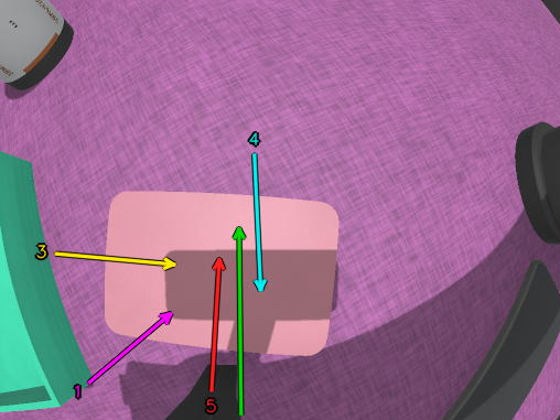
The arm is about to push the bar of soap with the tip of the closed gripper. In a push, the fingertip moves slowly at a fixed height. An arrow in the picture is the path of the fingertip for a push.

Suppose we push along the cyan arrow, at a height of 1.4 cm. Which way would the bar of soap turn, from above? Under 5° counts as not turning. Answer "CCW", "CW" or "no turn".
CW
